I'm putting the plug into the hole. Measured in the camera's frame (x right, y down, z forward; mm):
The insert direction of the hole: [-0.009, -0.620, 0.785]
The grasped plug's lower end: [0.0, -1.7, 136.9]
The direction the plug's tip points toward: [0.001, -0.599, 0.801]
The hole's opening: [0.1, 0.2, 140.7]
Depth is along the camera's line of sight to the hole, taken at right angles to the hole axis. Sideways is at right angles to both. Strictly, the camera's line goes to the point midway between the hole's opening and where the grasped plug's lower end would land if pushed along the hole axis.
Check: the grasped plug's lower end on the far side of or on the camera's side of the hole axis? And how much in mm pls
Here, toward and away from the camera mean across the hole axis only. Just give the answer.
Camera's side, 3.8 mm
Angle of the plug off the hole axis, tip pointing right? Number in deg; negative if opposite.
+1
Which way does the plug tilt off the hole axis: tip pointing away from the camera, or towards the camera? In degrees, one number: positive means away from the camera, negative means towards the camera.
+1
